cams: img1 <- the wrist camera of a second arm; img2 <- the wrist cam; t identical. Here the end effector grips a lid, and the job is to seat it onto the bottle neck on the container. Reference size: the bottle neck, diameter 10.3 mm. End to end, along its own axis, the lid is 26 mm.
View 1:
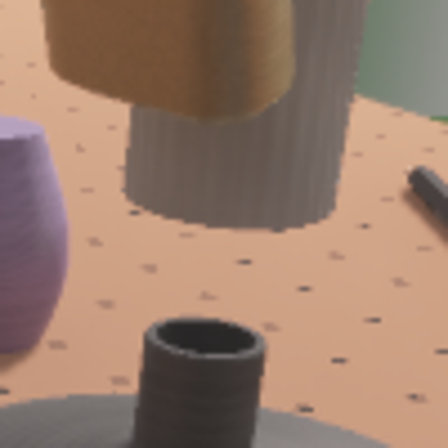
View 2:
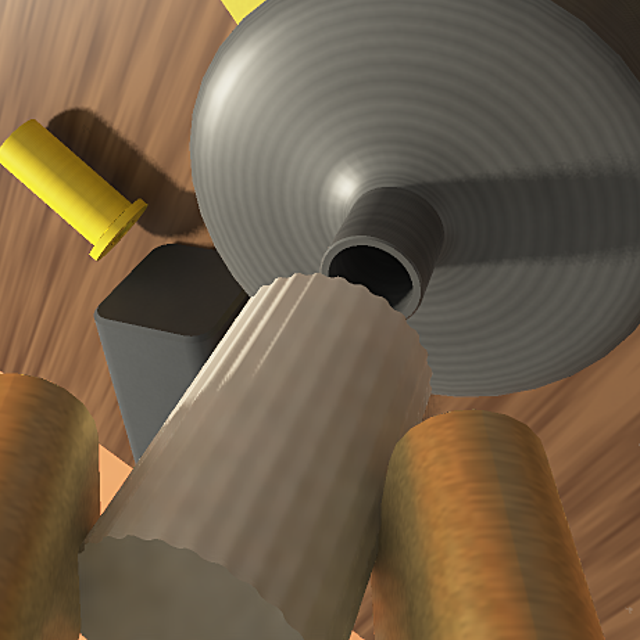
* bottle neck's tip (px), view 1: [206, 336]
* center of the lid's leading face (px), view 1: [227, 198]
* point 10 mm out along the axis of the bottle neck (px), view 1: [221, 218]
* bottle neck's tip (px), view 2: [369, 282]
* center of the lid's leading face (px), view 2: [332, 358]
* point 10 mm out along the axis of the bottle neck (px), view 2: [337, 348]
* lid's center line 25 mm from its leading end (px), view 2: [198, 626]
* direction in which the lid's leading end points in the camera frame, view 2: [0.37, -0.40, 0.84]
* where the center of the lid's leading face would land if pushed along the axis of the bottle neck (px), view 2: [370, 280]
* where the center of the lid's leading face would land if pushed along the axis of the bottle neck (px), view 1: [209, 337]
